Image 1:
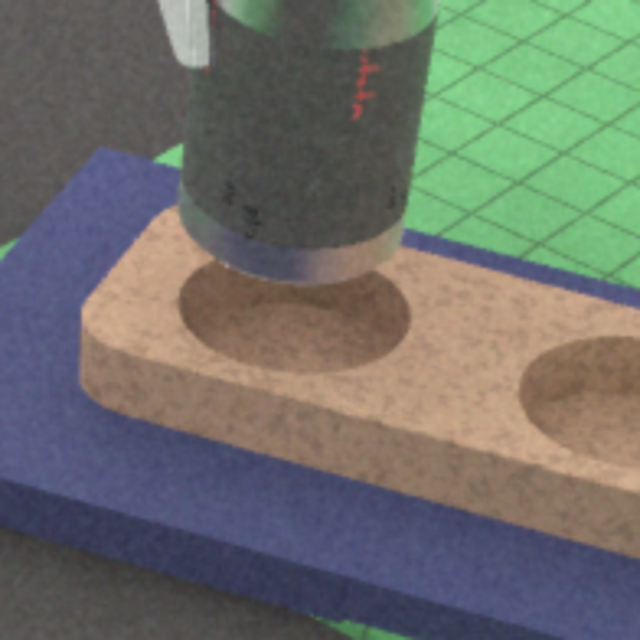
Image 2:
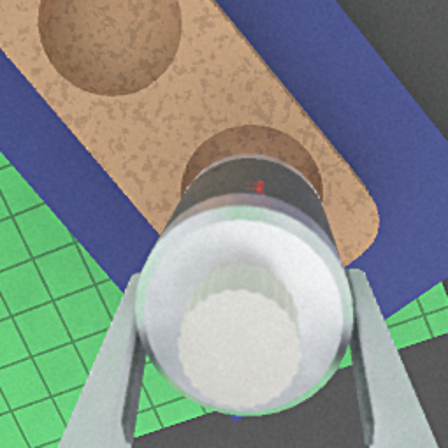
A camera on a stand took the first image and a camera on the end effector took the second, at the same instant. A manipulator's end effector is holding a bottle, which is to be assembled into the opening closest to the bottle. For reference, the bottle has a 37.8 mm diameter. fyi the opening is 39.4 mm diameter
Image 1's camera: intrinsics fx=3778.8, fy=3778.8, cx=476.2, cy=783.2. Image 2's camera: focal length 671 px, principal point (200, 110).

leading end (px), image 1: (289, 225)
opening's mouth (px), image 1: (295, 308)
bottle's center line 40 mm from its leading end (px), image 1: (317, 18)
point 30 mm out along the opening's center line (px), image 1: (307, 152)
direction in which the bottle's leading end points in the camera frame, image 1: [-0.15, 0.73, 0.67]
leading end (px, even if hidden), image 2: (250, 225)
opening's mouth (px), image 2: (251, 194)
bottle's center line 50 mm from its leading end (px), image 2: (243, 299)
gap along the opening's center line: 14.2 mm
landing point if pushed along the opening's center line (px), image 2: (251, 207)
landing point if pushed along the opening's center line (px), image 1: (283, 298)
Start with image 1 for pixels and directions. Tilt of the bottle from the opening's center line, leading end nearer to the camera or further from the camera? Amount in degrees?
further, 3°
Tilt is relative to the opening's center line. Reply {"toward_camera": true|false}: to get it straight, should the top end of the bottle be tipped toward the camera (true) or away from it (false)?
{"toward_camera": false}
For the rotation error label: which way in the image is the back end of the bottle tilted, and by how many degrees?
Right, 3°
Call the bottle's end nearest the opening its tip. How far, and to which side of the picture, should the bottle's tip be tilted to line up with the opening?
3° to the right
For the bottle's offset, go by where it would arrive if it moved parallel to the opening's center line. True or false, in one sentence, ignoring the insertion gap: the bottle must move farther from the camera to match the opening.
False, it must not move farther from the camera.
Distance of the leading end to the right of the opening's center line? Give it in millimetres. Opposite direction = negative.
-2.1
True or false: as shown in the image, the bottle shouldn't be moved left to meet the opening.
True
